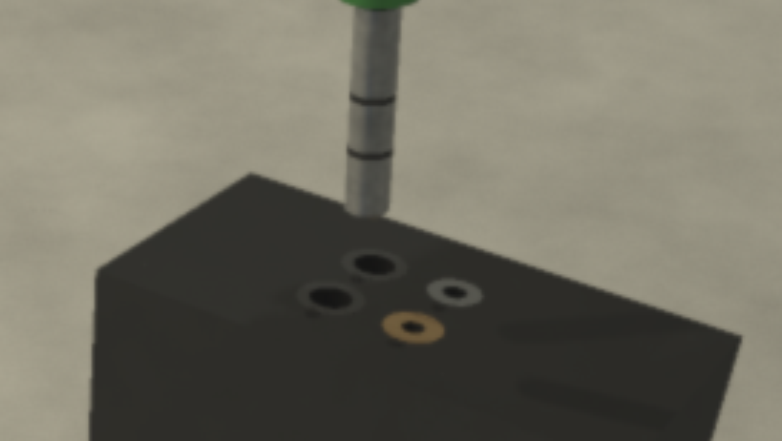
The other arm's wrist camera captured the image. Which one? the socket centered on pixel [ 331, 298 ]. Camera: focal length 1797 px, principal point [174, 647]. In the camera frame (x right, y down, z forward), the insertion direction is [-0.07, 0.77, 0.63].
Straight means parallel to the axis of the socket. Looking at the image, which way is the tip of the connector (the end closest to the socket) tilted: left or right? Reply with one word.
right

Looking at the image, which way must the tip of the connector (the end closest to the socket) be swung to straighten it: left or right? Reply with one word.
left

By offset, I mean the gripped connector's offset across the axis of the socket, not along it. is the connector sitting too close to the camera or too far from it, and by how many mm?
too close to the camera, 13 mm

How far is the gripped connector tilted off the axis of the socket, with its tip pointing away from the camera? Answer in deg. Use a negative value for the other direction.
-1

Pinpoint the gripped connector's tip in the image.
[366, 213]

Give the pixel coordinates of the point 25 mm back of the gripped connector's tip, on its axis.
[376, 34]

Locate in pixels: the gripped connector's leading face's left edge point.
[350, 212]

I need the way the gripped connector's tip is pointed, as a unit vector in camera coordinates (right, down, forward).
[0.01, 0.79, 0.61]

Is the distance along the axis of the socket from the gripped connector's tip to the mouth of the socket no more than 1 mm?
no

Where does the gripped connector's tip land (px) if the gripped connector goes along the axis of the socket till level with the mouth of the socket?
[348, 342]

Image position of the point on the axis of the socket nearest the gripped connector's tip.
[348, 172]
